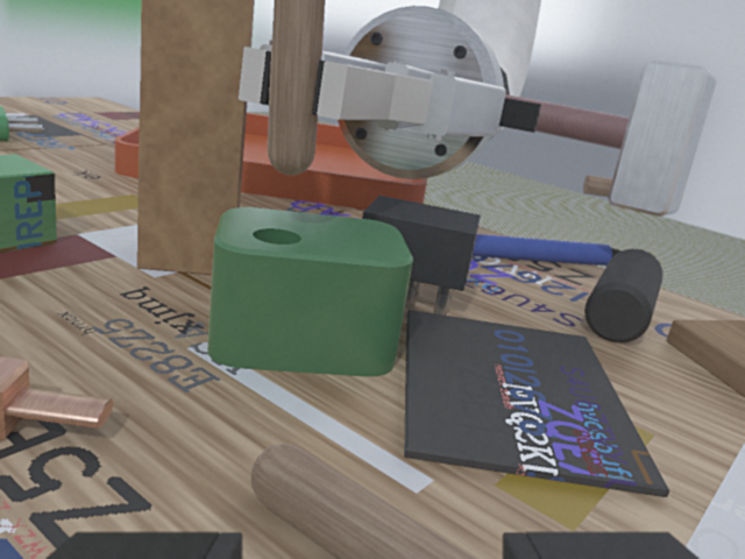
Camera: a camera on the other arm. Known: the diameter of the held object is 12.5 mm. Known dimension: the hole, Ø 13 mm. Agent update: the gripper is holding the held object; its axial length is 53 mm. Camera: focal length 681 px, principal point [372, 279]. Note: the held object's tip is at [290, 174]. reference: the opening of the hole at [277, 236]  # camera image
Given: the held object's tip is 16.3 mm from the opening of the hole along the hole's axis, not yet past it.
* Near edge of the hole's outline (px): [276, 244]
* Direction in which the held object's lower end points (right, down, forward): [-0.10, 0.93, 0.36]
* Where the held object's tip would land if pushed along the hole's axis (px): [284, 232]
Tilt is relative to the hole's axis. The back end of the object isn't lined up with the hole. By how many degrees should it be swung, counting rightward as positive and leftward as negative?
+2°
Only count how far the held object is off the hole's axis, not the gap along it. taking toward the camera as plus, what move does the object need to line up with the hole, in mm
+3.6 mm
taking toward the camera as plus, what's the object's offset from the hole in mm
-3.6 mm
